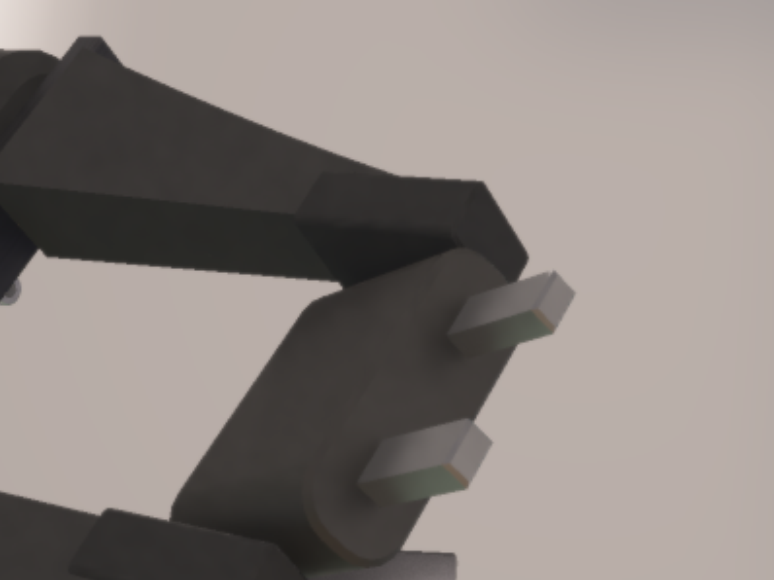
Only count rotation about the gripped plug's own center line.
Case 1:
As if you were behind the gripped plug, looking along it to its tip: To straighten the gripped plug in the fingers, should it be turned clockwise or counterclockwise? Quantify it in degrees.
4 deg clockwise

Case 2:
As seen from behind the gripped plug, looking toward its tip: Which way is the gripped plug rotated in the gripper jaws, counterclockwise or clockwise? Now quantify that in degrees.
4 deg counterclockwise

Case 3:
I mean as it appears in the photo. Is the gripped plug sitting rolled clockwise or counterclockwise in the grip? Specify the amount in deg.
4 deg clockwise
